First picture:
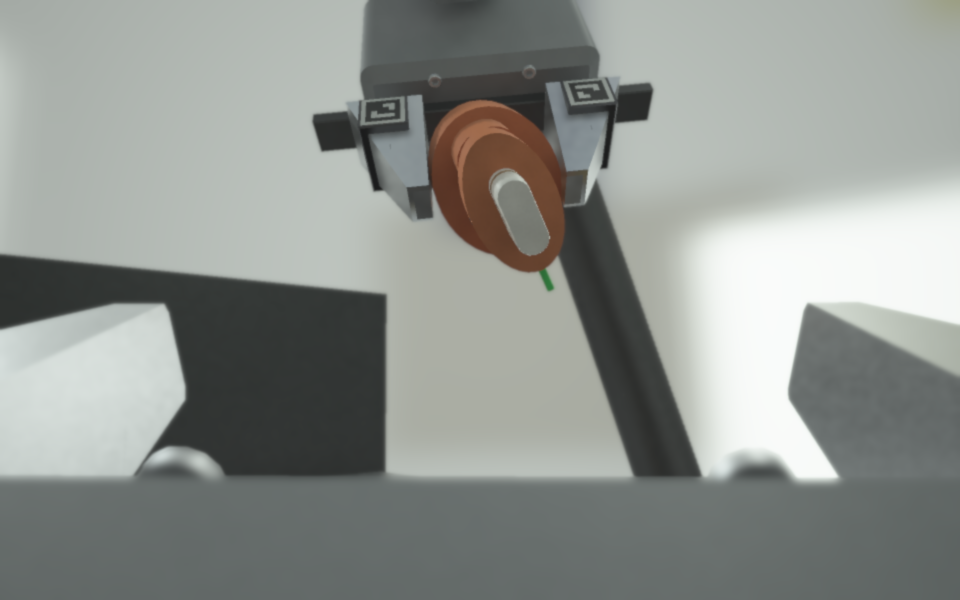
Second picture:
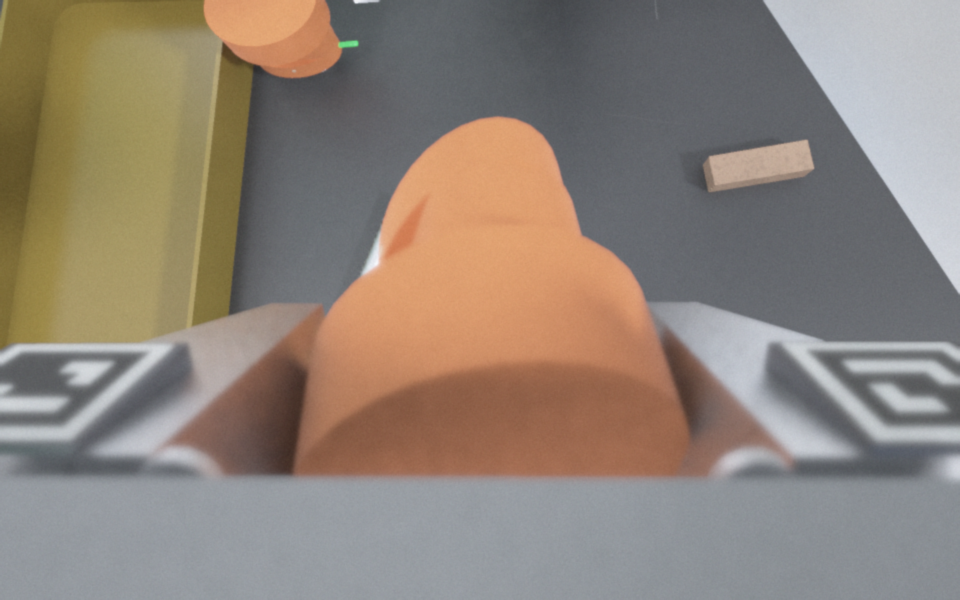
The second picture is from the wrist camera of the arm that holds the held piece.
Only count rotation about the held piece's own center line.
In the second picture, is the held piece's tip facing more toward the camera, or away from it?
Away
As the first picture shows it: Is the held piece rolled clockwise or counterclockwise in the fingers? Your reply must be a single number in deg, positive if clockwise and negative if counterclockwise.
-20
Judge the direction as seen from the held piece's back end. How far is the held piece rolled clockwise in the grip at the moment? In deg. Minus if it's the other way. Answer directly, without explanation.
20
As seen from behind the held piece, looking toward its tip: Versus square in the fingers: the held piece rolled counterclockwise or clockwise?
Clockwise
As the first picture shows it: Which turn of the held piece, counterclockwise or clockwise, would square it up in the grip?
Clockwise
